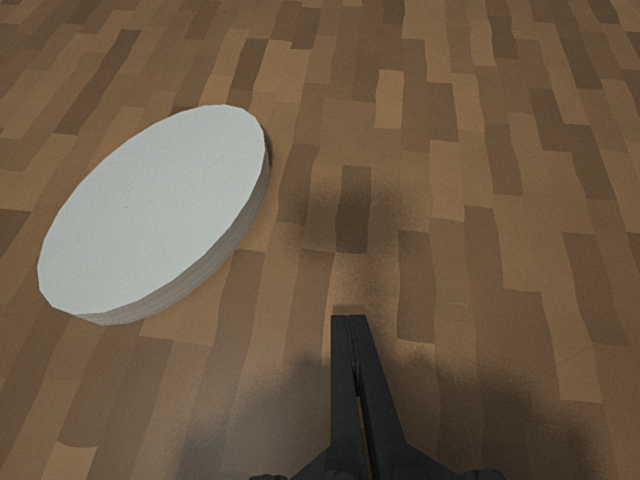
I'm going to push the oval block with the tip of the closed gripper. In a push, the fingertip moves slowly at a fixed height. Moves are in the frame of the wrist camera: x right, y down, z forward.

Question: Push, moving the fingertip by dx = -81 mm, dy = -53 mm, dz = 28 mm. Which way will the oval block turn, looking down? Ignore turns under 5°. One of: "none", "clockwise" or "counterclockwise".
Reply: none

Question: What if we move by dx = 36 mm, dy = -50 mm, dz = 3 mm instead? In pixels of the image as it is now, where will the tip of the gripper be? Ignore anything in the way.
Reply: [440, 196]
